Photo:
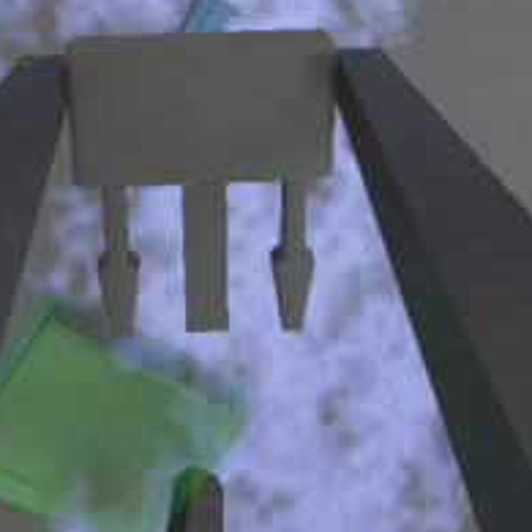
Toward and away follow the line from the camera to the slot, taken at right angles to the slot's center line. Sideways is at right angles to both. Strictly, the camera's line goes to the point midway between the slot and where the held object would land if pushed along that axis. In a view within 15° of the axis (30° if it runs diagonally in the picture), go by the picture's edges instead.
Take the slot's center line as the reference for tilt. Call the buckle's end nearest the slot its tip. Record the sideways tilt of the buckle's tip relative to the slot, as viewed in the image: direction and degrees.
Right, 30°
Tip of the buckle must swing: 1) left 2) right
1
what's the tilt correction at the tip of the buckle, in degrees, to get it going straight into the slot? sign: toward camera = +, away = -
+16°
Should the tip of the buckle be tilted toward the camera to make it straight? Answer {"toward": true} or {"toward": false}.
{"toward": true}
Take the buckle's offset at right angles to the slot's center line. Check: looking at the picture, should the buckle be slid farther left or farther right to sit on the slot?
Farther left
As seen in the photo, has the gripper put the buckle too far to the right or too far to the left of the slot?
It has put it too far to the right.
